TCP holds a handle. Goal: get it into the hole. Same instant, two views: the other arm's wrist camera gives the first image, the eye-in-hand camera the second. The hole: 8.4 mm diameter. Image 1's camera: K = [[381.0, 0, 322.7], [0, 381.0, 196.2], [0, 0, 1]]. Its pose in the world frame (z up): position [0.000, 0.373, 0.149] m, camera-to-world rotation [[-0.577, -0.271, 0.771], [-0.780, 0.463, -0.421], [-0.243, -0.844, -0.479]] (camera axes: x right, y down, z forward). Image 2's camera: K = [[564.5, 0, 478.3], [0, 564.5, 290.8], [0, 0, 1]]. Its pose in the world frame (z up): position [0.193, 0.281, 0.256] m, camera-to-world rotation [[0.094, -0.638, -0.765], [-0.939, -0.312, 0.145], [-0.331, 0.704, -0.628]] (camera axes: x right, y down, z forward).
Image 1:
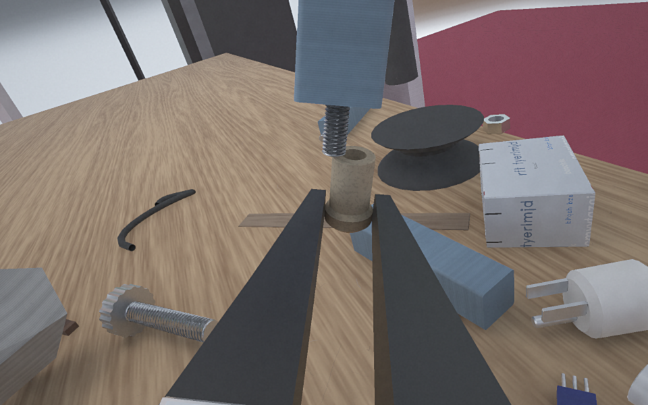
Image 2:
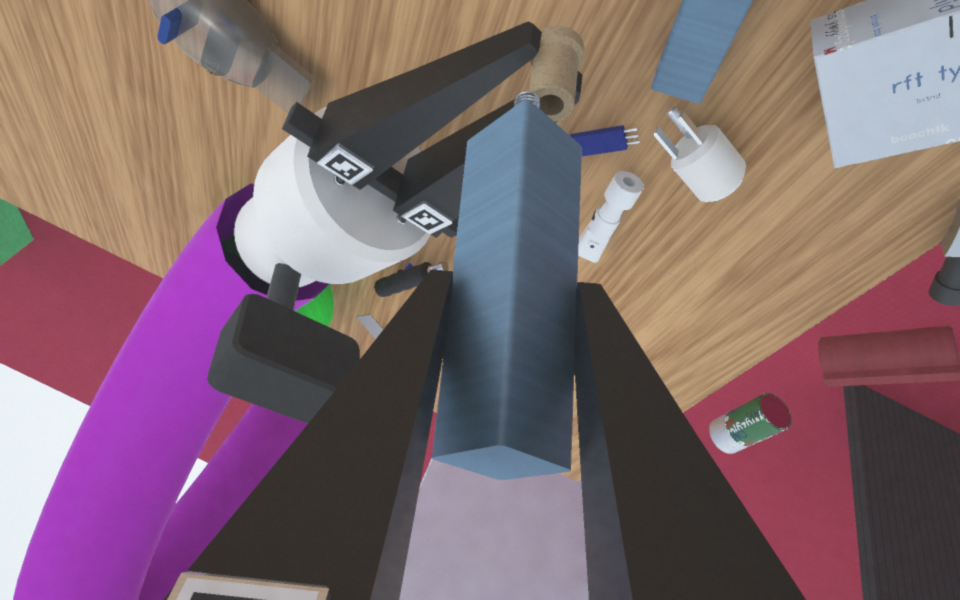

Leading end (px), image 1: (333, 152)
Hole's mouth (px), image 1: (354, 154)
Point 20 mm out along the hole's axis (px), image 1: (359, 96)
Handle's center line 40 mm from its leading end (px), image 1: (345, 19)
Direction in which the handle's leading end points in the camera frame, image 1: [-0.06, 0.87, 0.48]
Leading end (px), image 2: (527, 100)
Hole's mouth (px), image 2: (550, 105)
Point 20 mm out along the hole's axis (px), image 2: (544, 153)
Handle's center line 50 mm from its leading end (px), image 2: (517, 231)
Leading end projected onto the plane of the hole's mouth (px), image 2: (528, 96)
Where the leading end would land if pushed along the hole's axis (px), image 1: (333, 157)

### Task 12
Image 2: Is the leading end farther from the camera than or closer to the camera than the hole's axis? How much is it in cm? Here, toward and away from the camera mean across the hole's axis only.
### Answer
Closer, 0.2 cm

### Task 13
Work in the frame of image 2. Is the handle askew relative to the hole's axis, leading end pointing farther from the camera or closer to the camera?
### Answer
Farther

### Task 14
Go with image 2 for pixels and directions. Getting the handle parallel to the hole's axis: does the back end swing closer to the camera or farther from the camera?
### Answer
Farther

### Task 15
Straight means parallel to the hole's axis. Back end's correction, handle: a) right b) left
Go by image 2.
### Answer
b

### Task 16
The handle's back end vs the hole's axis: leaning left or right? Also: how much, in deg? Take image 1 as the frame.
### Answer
Right, 1°

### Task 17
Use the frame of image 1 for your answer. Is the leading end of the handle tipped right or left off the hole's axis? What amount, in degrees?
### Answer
Left, 1°

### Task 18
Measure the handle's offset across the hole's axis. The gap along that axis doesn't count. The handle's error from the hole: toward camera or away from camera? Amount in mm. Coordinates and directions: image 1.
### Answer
Toward camera, 3 mm.

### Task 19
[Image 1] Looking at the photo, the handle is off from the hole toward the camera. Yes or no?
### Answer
Yes

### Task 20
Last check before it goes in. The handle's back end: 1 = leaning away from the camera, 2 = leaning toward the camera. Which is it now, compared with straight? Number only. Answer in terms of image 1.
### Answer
1

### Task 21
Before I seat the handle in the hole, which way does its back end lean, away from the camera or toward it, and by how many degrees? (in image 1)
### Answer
Away from the camera, by 4 degrees.
